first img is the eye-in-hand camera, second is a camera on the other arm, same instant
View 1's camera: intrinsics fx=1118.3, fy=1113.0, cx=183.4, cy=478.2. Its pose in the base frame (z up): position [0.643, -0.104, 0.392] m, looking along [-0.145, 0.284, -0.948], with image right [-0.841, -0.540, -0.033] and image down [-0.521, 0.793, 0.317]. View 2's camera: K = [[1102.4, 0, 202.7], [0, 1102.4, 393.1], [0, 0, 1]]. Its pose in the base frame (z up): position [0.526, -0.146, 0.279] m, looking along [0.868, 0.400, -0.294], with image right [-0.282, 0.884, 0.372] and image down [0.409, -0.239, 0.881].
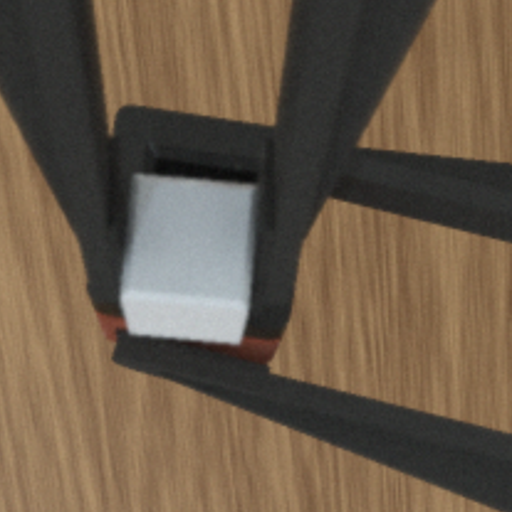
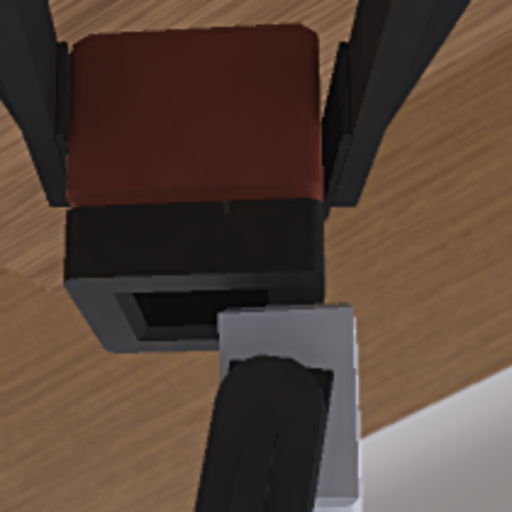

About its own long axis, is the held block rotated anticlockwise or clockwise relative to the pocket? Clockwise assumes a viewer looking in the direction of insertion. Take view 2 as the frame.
anticlockwise
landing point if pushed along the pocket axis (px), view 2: (290,314)
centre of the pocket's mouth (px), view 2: (203,316)
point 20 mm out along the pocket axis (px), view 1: (204,167)
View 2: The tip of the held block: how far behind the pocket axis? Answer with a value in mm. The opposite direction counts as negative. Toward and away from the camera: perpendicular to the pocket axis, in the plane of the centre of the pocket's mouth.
0
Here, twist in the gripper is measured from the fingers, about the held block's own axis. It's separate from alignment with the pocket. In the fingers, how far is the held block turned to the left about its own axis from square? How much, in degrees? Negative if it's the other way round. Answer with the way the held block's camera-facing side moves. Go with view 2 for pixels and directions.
-5
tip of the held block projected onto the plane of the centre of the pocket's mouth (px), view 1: (190,288)
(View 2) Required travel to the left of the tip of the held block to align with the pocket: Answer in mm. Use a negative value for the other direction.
+10
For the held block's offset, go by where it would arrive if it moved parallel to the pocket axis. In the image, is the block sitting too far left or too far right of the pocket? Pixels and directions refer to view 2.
Right
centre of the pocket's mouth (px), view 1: (202,216)
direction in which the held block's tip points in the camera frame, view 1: [0.00, 0.07, 1.00]
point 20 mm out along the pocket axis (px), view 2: (203,481)
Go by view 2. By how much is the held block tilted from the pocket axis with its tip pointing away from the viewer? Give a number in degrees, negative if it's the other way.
0
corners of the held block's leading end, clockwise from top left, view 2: (227,308), (345,302), (349,337), (242,342)
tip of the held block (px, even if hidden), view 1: (190,286)
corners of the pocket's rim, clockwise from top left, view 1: (155,153), (266,170), (249,279), (137,262)
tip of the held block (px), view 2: (290,323)
